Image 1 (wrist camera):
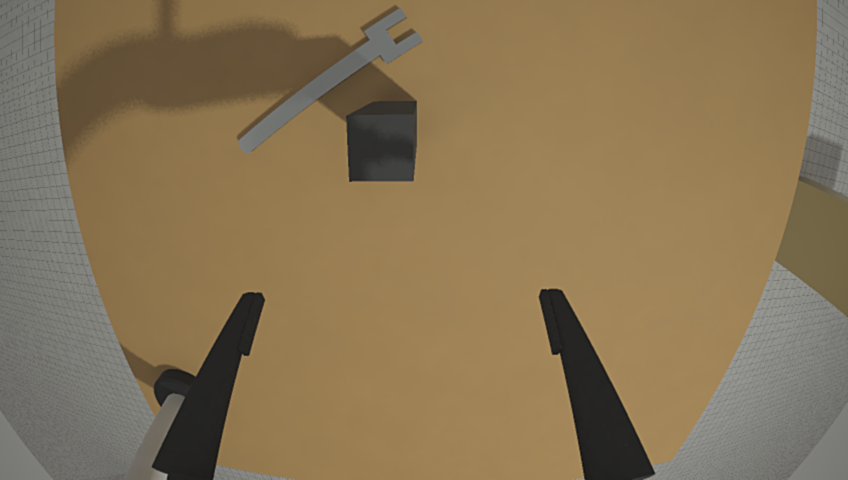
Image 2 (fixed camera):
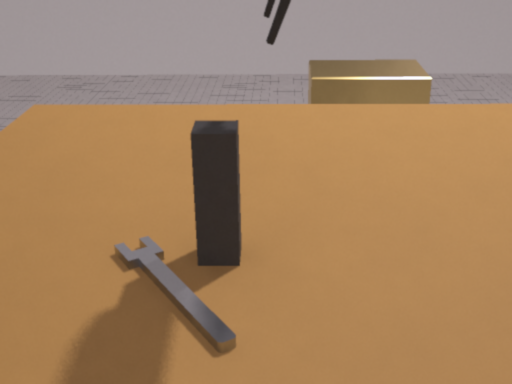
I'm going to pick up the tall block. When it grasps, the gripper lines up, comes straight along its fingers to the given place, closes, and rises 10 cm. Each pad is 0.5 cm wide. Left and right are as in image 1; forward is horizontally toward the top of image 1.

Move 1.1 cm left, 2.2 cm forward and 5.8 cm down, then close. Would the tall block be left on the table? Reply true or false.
true

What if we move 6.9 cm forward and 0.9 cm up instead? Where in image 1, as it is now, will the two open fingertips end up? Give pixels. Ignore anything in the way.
(220, 103) and (572, 90)

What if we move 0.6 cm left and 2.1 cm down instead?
(268, 268) and (511, 264)

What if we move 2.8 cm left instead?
(200, 292) and (461, 293)

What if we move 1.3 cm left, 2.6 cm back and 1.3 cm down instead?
(259, 330) and (492, 331)

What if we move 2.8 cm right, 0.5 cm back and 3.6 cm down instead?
(354, 263) and (575, 259)

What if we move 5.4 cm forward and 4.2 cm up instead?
(163, 186) and (621, 173)

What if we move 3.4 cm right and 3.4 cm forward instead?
(345, 206) and (641, 203)

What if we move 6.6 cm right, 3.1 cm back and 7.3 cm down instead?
(438, 275) and (606, 269)
